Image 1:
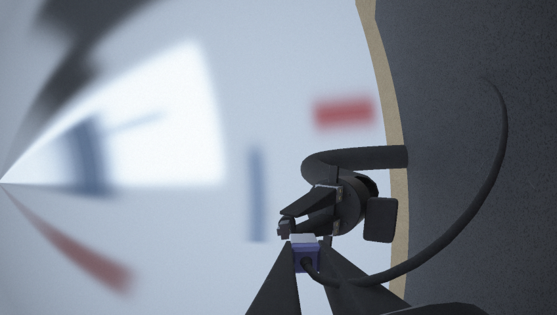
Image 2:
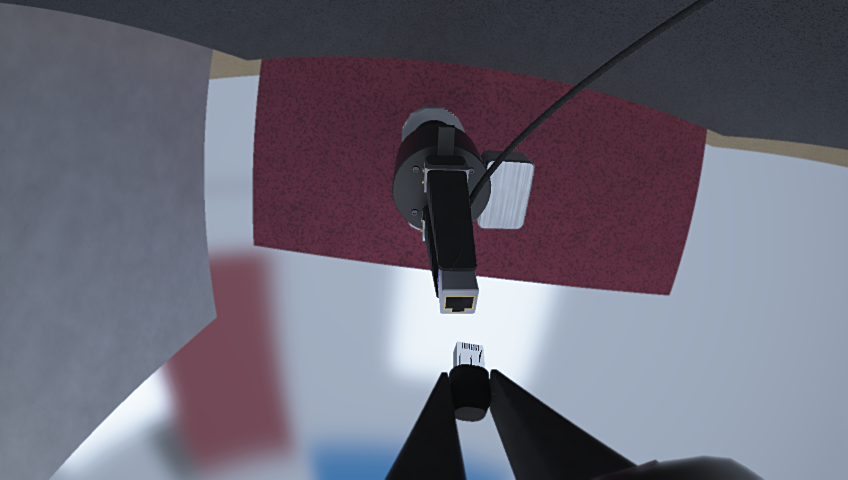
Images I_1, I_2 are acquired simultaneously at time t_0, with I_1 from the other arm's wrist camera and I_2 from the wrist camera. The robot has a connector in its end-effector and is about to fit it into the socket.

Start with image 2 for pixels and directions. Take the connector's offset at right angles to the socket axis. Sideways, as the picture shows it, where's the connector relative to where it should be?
Too far right
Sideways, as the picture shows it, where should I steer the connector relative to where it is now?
Further left
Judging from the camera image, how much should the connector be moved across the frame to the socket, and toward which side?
1.0 mm toward the left
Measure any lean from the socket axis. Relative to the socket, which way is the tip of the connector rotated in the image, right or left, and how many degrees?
Right, 4 degrees
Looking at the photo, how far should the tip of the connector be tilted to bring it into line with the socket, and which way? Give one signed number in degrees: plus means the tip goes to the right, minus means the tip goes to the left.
-4°
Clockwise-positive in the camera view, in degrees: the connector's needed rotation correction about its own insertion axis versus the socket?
-9°
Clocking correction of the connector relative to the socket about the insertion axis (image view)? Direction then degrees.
CCW 9 deg
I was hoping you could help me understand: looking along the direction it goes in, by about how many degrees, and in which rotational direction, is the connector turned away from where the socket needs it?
9° clockwise
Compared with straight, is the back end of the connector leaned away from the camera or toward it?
Toward the camera
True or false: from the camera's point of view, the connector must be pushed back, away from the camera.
False
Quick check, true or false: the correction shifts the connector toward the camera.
True
